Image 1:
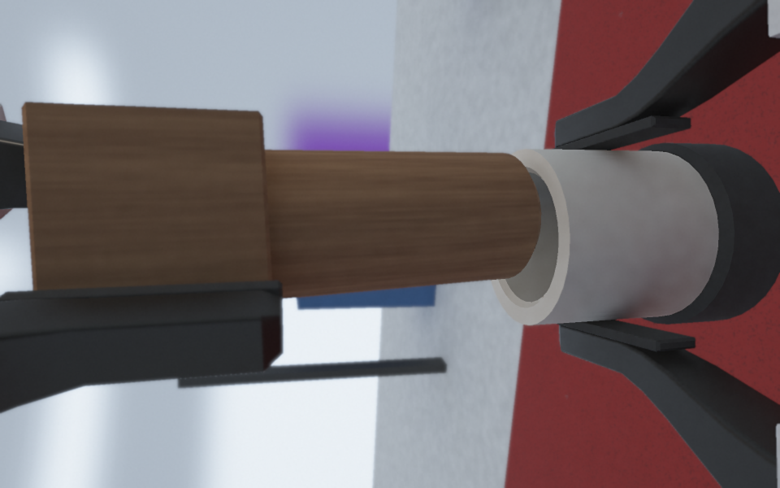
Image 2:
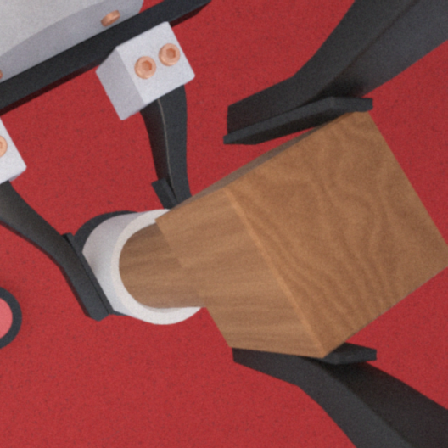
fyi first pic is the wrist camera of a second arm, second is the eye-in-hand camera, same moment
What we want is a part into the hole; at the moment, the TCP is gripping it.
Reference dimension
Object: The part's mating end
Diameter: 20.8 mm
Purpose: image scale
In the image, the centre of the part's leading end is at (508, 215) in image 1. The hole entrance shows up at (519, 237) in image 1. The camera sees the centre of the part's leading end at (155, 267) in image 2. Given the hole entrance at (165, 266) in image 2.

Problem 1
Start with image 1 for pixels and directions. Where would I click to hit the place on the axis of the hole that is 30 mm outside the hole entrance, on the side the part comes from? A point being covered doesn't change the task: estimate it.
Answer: (347, 241)
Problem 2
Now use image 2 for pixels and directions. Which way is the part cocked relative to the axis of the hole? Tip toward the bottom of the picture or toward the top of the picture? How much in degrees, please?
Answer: down, 7.2°
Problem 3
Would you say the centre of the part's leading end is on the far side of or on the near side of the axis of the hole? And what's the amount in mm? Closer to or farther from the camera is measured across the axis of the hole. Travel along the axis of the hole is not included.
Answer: near side, 4.2 mm
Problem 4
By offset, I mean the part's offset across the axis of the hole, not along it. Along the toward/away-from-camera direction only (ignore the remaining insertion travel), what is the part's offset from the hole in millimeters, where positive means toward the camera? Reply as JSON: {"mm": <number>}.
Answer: {"mm": 4.2}
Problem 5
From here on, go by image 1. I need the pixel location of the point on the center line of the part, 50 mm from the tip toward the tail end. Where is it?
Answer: (185, 228)
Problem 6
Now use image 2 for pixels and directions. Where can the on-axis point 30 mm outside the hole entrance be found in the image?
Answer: (232, 273)
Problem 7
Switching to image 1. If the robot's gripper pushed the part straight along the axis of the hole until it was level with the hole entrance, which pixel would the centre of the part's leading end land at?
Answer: (525, 215)
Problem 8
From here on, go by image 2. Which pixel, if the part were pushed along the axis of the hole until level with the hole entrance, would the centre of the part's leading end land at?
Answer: (150, 266)
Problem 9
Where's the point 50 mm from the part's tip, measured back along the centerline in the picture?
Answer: (279, 239)
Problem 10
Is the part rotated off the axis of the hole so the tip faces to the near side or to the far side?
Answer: far side
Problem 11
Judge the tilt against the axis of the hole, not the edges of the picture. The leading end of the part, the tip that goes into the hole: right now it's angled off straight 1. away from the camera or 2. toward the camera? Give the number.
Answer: 1
